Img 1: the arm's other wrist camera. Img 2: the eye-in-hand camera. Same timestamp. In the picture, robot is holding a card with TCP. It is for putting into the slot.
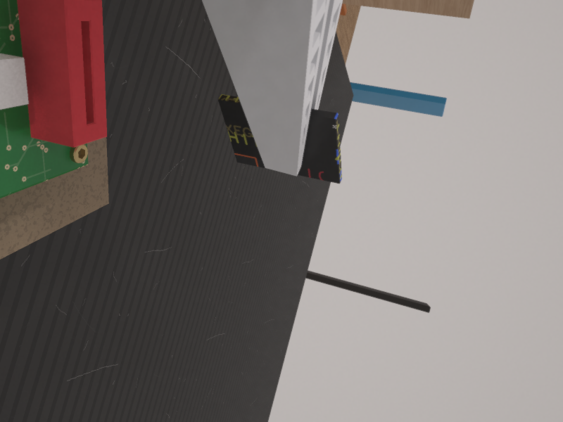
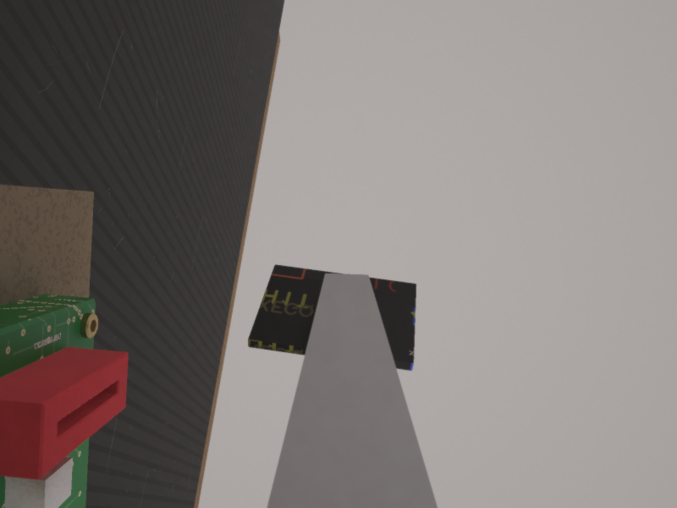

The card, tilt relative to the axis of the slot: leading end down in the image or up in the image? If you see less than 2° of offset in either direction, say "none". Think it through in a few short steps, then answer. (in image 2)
Leading end at (262, 302)
30 mm back along its center line: (405, 322)
If it were straight, that would be at (405, 315)
The difference has a component of 7.8 px down in the image
At about 4.85 px/mm, that's 7.8 / 4.85 = 1.6 mm
Its back end leans asin(1.6 / 30) = 3° that way, so its leading end points up in the image
=> up
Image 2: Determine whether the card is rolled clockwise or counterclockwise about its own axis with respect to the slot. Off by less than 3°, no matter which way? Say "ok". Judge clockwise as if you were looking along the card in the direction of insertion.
counterclockwise
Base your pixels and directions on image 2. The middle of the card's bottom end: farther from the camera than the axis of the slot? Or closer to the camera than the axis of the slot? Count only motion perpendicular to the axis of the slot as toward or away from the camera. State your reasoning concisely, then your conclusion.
Image 2: leading end at (262, 302), slot at (91, 406)
Image 1: leading end at (229, 130), slot at (88, 74)
Let g be the gap along the axis, d the offset away from image 2's camera, and s the offset downward in image 2
s ≈ -23.4 mm
In image 2 it looks 28.8 mm out along the axis: 0.92 g + 0.39 d + 0.04 s = 28.8
In image 1 it looks 8.0 mm across the axis (down is positive): 1.0 d - 0.04 s = 8.0
Solving: g = 29.3 mm, d = 7.1 mm
=> farther
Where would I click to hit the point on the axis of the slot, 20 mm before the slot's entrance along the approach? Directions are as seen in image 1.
(159, 87)
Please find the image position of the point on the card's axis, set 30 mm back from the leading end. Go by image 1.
(332, 149)
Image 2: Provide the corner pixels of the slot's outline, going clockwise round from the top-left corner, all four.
(58, 422), (118, 380), (117, 393), (57, 438)
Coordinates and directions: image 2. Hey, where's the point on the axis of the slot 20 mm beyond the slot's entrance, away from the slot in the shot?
(194, 416)
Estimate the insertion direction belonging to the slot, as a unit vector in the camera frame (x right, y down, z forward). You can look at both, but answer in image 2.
[-1.00, -0.08, 0.04]
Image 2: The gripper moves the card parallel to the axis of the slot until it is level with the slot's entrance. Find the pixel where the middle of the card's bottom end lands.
(124, 290)
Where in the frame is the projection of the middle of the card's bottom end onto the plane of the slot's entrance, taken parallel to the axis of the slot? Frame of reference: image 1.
(139, 112)
